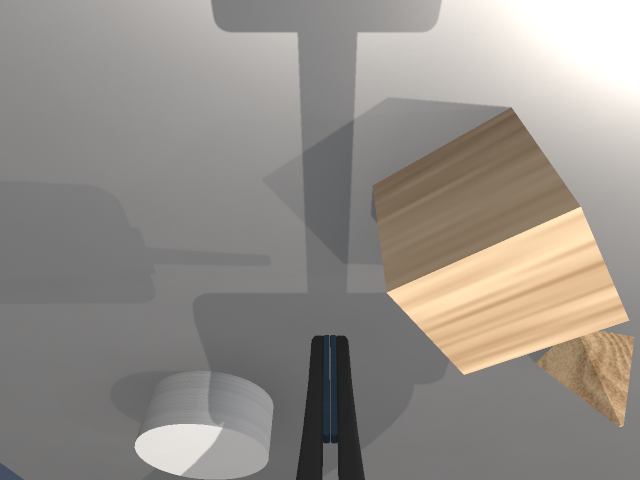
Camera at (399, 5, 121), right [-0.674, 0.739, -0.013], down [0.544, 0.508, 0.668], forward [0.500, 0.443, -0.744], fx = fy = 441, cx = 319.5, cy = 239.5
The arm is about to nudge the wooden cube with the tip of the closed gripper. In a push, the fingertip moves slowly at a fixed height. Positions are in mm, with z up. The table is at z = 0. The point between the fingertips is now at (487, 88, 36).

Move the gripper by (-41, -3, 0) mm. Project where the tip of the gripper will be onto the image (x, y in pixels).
(423, 272)

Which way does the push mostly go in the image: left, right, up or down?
right

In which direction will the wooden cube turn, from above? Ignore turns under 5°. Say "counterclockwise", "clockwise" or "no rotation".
clockwise

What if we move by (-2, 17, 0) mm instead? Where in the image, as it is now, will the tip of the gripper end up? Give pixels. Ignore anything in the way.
(371, 358)

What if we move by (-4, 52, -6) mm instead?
(435, 376)
